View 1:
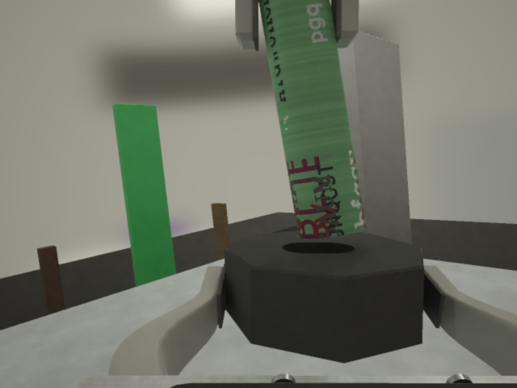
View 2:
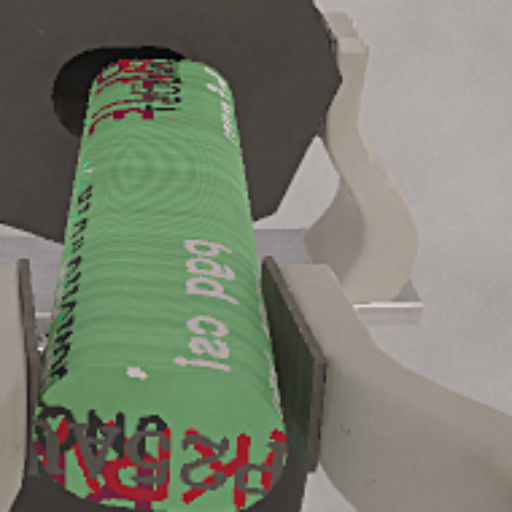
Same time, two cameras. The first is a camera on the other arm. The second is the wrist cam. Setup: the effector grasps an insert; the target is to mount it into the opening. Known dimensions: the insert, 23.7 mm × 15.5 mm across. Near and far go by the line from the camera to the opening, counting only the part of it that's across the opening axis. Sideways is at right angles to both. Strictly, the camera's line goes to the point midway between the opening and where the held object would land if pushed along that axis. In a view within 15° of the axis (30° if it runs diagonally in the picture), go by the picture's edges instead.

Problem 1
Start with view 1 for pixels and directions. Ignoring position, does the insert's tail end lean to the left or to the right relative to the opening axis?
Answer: Left

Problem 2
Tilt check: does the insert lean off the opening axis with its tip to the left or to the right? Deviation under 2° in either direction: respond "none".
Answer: Right

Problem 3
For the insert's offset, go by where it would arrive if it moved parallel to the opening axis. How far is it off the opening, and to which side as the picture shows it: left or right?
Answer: 4.8 mm to the right

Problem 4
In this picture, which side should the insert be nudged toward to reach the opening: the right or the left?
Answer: It should be nudged toward the left.

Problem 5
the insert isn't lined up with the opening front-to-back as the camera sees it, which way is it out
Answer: back, away from the camera

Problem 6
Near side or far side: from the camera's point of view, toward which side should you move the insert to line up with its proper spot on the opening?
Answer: Near side
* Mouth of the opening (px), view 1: [317, 247]
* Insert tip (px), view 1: [331, 232]
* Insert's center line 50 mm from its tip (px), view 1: [308, 90]
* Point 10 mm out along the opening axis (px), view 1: [318, 219]
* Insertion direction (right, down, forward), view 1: [0.01, 1.00, 0.07]
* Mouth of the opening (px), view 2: [126, 94]
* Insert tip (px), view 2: [160, 103]
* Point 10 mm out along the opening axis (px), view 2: [134, 116]
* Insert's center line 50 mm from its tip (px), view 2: [159, 245]
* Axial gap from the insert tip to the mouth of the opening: 5.5 mm
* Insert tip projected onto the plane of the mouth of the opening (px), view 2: [155, 92]
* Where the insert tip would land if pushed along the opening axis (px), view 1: [331, 247]
